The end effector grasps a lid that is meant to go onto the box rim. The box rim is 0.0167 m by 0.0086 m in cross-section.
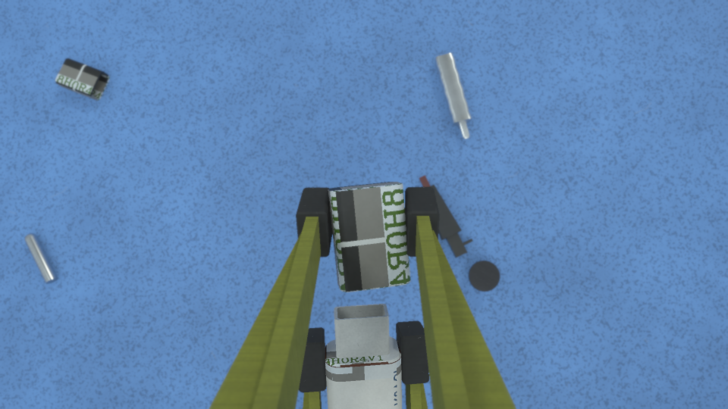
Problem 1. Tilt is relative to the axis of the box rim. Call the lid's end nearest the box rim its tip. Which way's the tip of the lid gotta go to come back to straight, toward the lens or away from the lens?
Away
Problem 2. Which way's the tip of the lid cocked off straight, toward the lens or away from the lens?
Toward
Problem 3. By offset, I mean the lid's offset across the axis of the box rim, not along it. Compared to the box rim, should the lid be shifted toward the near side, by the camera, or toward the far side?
Toward the far side, 6.7 mm.
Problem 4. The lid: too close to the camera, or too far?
Too close
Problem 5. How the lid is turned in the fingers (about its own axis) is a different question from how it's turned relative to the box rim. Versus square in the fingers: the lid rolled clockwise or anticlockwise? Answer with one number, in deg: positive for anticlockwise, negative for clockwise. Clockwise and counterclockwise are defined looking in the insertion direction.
10
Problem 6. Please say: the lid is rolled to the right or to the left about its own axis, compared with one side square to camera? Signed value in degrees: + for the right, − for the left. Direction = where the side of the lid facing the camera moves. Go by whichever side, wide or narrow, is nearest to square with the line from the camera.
8
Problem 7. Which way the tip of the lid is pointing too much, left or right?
It points too much to the right.
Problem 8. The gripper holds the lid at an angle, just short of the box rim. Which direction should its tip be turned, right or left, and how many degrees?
Left, 3 degrees
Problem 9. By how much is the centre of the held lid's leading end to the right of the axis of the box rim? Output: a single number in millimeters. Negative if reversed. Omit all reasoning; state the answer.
4.2
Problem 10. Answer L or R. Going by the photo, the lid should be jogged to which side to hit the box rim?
L
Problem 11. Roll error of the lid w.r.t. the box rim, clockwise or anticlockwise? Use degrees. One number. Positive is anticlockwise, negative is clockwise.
5
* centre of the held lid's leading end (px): (373, 282)
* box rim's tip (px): (360, 311)
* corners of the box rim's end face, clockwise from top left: (333, 306), (386, 303), (389, 316), (334, 320)
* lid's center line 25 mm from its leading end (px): (365, 198)
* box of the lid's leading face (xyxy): [337, 274, 410, 292]
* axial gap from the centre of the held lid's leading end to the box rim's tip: 12.7 mm
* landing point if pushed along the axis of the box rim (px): (375, 321)
